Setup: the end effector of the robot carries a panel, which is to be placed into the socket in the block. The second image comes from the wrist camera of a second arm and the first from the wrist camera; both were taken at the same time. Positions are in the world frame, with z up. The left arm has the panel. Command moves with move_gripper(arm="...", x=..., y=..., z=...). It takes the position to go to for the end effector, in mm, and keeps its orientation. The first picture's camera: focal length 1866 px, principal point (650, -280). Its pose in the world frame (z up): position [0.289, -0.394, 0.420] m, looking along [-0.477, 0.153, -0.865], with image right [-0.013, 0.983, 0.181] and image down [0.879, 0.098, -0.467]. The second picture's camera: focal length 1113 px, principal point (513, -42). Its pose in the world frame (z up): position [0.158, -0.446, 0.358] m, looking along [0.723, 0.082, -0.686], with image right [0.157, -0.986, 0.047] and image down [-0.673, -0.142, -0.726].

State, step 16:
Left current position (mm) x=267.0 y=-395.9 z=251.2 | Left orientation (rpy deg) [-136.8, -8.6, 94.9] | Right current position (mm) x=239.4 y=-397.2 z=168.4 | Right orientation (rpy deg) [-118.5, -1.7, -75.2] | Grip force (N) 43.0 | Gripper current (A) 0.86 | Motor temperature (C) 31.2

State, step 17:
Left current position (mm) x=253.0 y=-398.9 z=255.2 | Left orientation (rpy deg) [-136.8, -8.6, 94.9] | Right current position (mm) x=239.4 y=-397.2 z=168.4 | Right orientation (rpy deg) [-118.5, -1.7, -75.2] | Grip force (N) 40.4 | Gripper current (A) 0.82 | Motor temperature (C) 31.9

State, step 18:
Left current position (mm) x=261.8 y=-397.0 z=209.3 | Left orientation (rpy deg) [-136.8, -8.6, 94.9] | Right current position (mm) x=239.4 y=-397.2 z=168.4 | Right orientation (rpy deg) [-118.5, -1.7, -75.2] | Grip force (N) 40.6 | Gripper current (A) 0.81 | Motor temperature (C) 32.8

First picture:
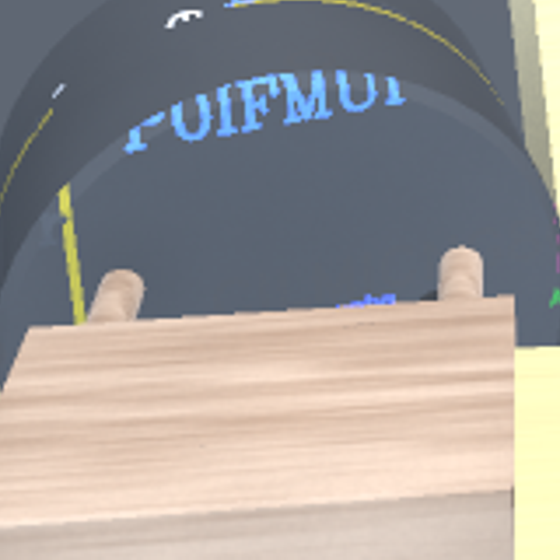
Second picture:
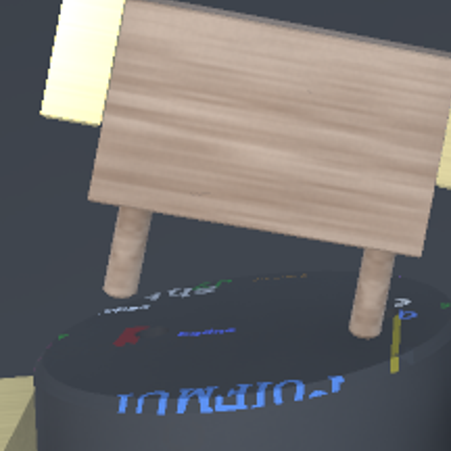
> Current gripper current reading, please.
0.81 A

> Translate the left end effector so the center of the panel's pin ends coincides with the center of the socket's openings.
move_gripper(arm="left", x=267.5, y=-398.1, z=196.4)

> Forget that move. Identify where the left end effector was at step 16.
x=267.0 y=-395.9 z=251.2

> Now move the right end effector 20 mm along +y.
move_gripper(arm="right", x=239.4, y=-377.2, z=168.4)
